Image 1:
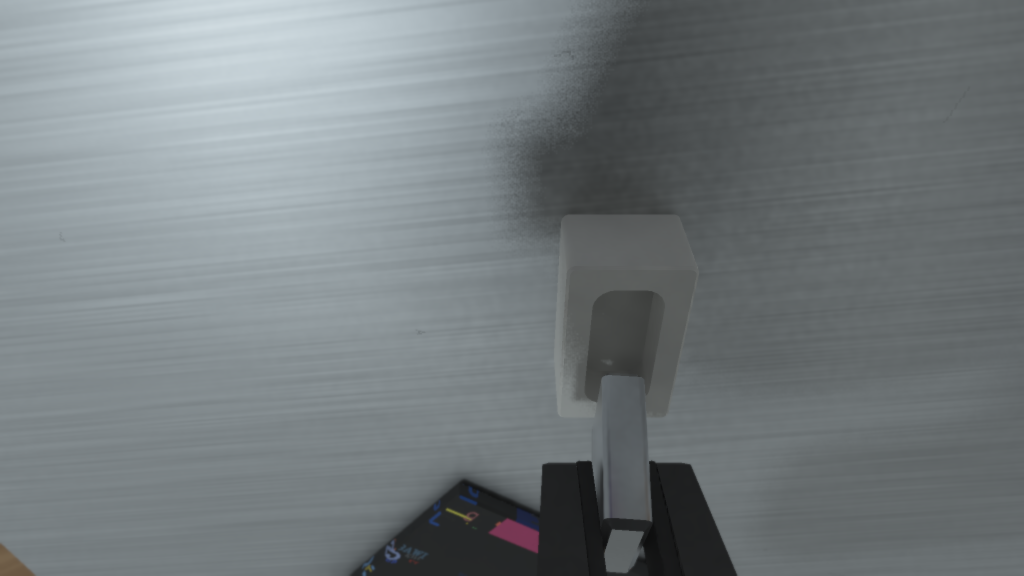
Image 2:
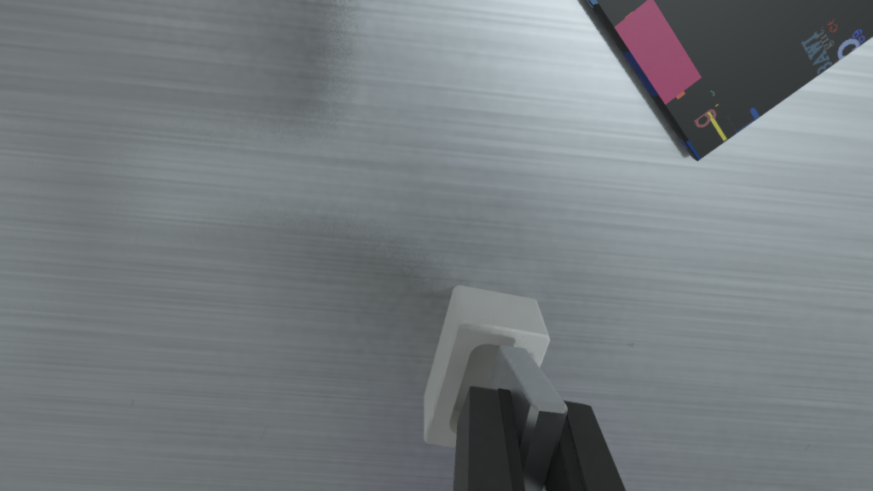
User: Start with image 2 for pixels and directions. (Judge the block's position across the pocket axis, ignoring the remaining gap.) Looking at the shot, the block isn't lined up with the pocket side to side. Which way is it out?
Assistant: Right
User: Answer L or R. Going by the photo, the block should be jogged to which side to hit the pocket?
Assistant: L
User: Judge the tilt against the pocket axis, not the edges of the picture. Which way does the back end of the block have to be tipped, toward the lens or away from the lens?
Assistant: Away from the lens
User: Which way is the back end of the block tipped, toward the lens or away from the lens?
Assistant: Toward the lens
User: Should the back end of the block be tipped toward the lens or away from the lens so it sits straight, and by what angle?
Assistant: Away from the lens, 10°
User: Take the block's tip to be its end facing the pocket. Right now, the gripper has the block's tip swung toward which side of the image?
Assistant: Left
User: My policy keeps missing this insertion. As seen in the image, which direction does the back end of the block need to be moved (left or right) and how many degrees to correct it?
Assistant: Left, 9 degrees
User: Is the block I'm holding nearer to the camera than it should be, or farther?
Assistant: It's nearer than it should be.
